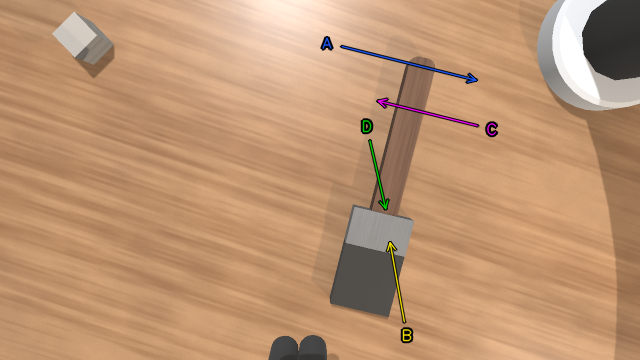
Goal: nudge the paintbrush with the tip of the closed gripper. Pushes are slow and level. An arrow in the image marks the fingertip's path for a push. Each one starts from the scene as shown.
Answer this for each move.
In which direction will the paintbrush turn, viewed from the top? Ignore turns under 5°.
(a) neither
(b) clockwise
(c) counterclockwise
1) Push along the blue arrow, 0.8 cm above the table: b
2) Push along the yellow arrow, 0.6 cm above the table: b
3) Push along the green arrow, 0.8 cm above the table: b
